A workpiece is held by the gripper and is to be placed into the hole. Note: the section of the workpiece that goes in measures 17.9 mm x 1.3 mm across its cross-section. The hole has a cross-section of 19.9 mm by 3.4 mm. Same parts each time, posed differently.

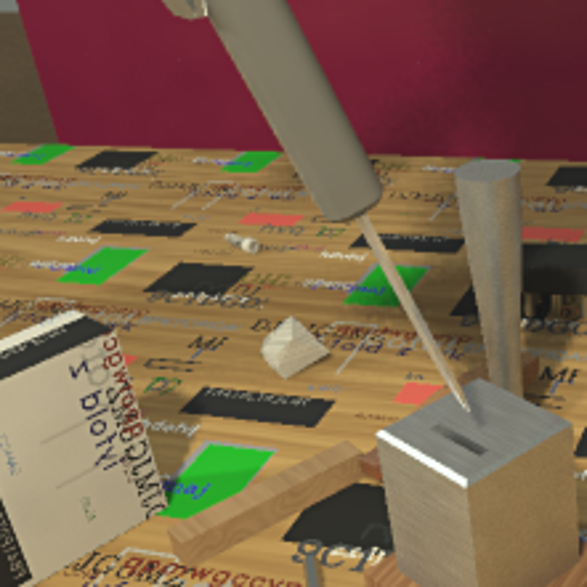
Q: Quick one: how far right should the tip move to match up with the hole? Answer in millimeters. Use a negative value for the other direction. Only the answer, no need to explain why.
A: -2

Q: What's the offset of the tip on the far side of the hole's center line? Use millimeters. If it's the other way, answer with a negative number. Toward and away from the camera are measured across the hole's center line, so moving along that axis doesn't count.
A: -1

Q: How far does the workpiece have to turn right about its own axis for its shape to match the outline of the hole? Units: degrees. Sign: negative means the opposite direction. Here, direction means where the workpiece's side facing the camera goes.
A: +20.9

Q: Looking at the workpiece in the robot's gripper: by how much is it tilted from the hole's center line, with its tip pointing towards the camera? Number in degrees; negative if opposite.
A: -5.1

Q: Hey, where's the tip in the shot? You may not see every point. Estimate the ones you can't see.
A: (462, 403)

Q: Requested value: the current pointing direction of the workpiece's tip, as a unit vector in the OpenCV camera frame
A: [0.37, 0.73, 0.58]

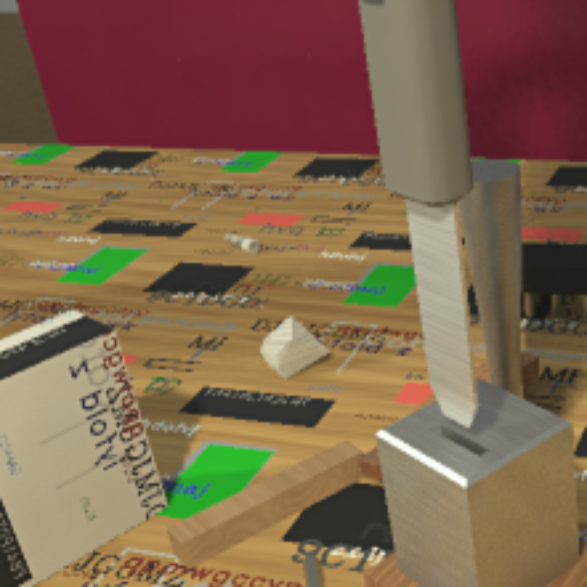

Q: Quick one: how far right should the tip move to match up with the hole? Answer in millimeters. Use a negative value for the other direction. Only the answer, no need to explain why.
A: 0

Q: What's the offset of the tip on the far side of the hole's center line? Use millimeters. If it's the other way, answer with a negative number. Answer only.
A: 0

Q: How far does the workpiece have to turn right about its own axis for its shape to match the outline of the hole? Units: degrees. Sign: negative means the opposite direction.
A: 0.0

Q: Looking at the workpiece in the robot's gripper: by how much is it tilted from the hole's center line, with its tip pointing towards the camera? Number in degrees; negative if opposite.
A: 0.0

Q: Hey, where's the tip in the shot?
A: (456, 420)

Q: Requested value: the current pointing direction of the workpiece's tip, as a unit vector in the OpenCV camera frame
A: [0.07, 0.85, 0.52]
